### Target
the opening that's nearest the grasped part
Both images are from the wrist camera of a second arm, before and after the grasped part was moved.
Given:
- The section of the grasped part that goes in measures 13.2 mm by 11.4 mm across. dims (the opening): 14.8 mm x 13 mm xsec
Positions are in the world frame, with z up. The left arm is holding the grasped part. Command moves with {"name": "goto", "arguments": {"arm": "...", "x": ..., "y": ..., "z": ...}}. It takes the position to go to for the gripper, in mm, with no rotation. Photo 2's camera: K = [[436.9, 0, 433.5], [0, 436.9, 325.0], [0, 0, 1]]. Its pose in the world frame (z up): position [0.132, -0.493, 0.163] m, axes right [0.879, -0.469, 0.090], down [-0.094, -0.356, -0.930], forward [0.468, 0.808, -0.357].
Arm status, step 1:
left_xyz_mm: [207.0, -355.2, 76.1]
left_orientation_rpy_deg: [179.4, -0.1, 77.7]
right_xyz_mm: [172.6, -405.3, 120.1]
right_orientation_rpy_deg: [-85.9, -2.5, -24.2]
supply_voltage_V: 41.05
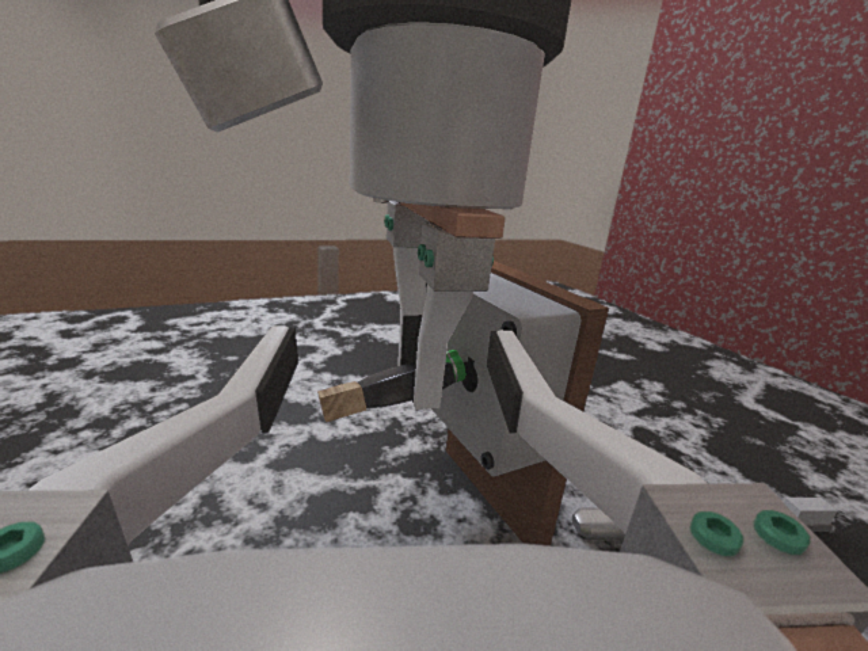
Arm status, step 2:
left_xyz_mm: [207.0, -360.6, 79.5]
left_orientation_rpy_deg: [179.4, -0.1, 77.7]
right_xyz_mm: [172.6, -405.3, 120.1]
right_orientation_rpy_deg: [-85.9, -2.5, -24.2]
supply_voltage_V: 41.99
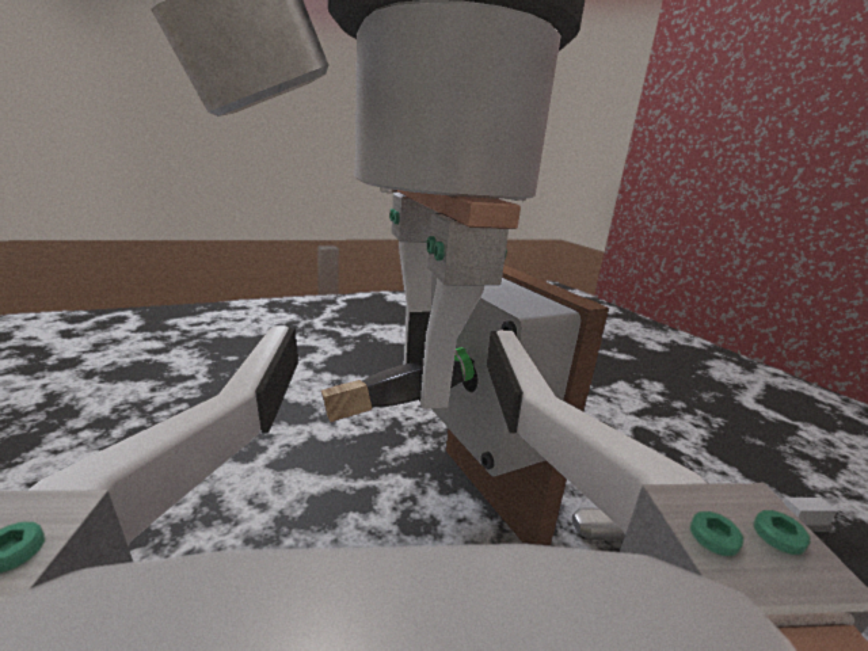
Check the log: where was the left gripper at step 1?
[207.0, -355.2, 76.1]
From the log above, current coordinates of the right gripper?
[172.6, -405.3, 120.1]
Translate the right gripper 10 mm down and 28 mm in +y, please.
{"name": "goto", "arguments": {"arm": "right", "x": 172.6, "y": -377.3, "z": 110.1}}
